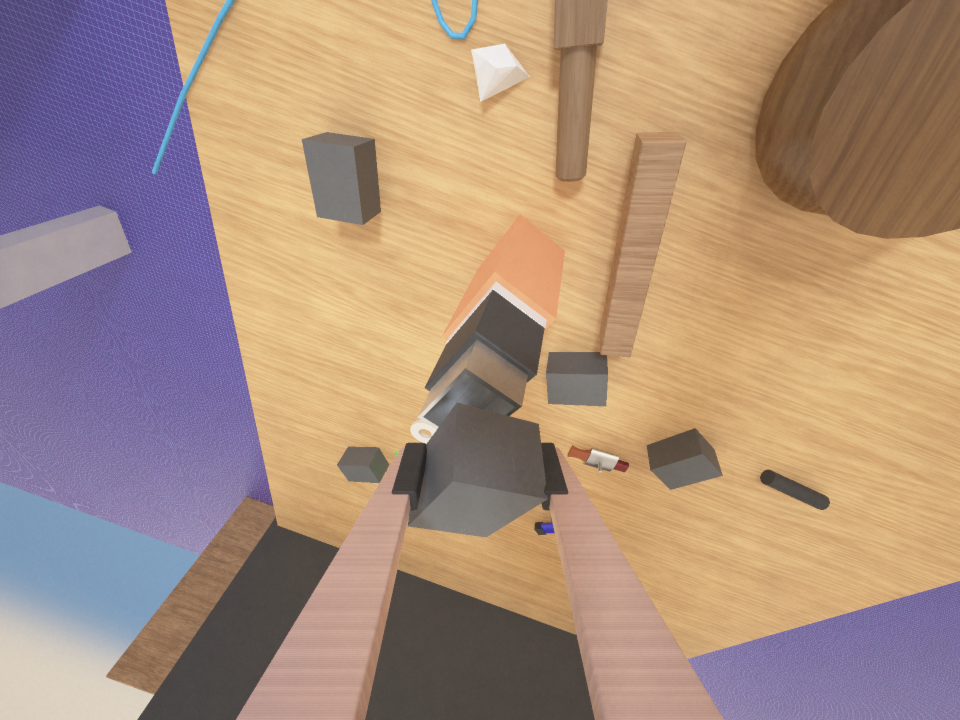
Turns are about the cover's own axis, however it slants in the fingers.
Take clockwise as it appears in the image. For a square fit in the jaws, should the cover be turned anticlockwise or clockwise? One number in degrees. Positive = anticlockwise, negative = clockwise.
+25
